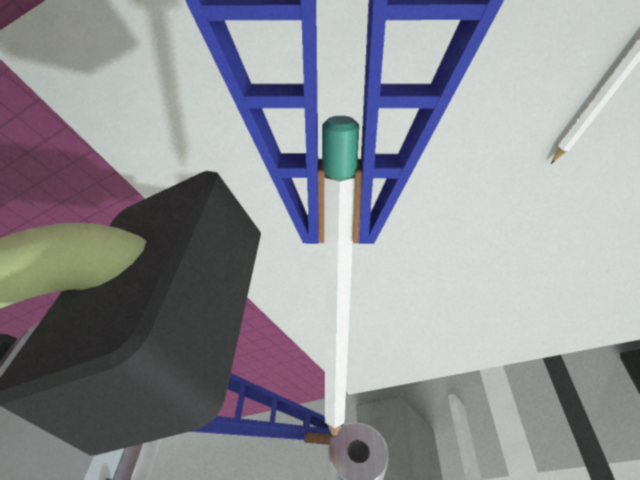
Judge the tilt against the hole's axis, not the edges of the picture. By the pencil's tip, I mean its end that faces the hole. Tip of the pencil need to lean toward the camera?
No
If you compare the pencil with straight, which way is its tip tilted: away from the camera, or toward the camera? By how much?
Toward the camera, 2.6 degrees
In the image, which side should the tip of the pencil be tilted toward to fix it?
Left
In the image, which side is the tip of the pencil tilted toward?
Right
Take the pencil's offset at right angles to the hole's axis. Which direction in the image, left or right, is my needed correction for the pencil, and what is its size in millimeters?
Right, 9.0 mm
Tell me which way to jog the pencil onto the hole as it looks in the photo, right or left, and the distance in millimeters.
Right, 9.0 millimeters
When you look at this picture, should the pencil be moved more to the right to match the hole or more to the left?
right
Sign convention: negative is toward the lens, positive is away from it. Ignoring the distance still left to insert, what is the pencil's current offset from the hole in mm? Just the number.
0.8
